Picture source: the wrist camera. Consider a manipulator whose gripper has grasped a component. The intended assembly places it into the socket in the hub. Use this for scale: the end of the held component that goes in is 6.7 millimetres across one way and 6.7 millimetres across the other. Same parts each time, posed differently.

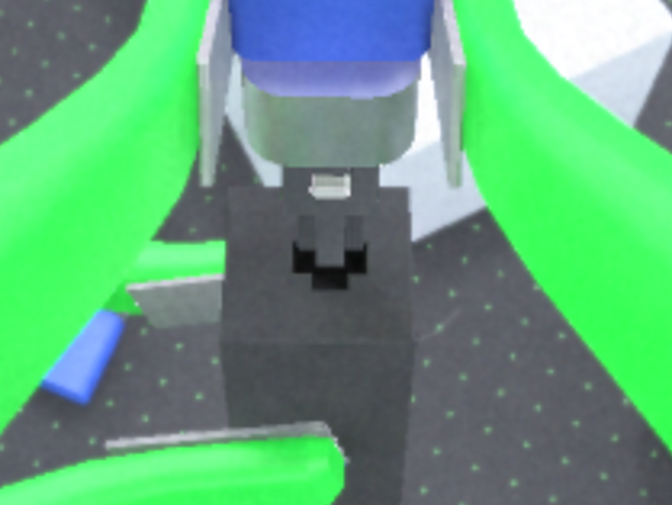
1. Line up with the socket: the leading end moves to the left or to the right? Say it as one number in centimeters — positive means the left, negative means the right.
0.00
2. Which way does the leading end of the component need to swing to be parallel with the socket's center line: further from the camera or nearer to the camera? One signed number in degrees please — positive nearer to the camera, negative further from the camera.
0
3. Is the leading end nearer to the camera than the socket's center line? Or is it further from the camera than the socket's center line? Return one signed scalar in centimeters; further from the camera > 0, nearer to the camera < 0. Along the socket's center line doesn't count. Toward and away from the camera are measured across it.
0.00
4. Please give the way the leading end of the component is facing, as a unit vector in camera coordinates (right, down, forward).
[0.01, 0.66, 0.75]
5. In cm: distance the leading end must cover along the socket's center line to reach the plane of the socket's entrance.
0.36 cm

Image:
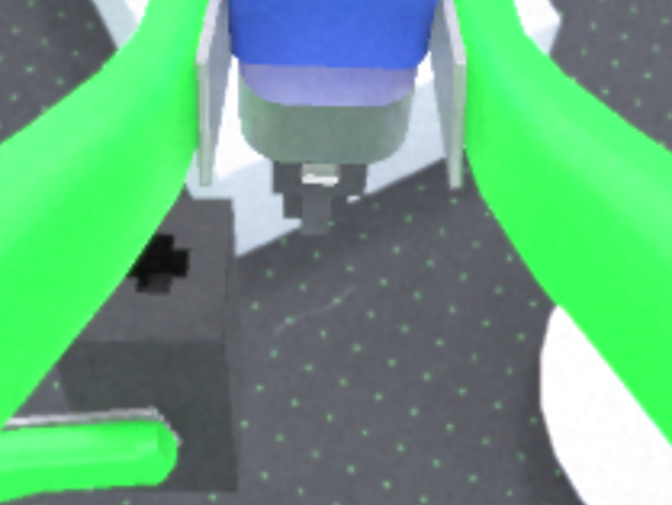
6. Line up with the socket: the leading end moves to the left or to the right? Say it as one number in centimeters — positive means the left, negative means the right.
1.81
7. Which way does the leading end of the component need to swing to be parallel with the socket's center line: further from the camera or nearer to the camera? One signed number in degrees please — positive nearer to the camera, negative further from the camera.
5
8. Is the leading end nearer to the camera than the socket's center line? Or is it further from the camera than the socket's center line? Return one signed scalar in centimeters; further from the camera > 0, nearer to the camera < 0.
-0.58
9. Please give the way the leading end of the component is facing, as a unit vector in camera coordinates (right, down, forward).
[-0.03, 0.57, 0.82]
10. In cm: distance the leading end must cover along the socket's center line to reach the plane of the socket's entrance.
1.89 cm
